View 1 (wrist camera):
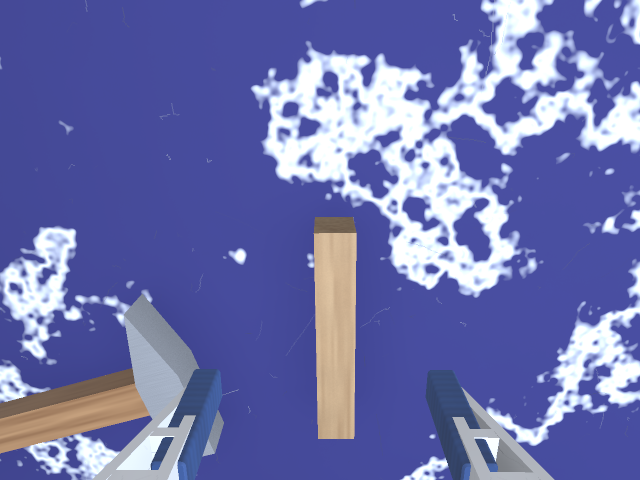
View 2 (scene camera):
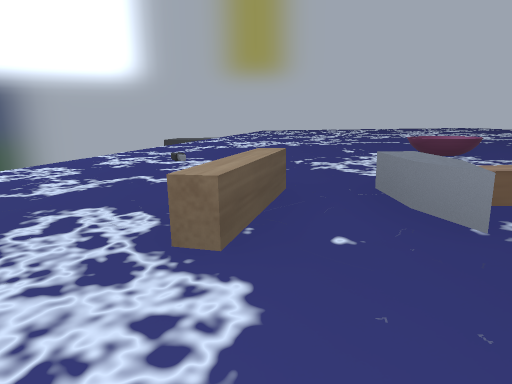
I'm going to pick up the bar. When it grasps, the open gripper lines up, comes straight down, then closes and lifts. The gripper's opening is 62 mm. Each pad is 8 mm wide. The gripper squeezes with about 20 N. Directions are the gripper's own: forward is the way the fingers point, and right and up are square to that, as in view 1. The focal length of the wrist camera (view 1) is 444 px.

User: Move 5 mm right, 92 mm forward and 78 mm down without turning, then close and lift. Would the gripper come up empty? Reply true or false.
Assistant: true

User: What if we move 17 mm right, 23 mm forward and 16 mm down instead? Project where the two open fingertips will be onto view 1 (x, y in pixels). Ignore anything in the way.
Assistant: (285, 382) and (456, 382)

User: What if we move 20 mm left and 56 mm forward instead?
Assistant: (203, 300) and (350, 300)

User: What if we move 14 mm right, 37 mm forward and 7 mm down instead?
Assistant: (279, 338) and (440, 339)

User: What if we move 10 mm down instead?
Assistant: (224, 411) and (423, 412)

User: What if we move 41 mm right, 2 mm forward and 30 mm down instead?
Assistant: (354, 457) and (544, 458)

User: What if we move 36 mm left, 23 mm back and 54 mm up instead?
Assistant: (12, 239) and (299, 239)

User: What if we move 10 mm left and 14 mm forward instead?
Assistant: (201, 357) and (388, 358)

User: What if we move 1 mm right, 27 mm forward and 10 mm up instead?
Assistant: (238, 311) and (414, 312)
